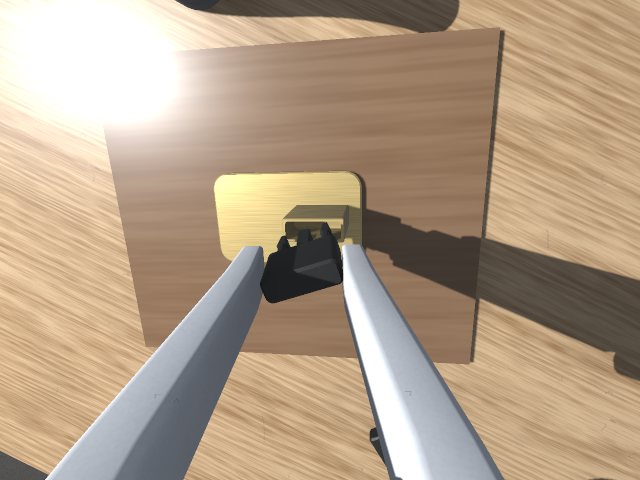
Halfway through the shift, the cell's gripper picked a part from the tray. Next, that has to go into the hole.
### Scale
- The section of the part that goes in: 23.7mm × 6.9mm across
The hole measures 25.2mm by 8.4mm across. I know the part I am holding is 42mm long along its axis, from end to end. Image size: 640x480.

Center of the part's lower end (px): x=306, y=236
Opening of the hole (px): x=312, y=230
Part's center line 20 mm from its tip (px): x=304, y=255
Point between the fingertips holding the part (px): x=303, y=265
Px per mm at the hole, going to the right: 2.2
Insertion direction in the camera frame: [0.15, -0.29, 0.95]
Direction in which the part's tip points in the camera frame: [0.01, -0.37, 0.93]
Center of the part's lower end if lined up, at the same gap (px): x=311, y=233
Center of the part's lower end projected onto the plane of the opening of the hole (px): x=308, y=233
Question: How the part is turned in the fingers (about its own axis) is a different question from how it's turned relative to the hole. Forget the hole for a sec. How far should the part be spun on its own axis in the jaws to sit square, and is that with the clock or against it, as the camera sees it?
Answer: 18 degrees with the clock
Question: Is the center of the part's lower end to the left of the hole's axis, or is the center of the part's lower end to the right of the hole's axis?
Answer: Left
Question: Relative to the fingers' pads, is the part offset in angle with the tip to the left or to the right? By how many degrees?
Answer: 0°
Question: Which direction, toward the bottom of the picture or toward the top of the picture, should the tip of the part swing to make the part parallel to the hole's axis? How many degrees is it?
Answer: 5° down
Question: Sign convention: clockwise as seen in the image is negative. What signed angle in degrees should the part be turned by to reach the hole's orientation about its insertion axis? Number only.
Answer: -16
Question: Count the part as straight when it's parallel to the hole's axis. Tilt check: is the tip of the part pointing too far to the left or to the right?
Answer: left
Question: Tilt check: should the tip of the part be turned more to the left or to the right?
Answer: right
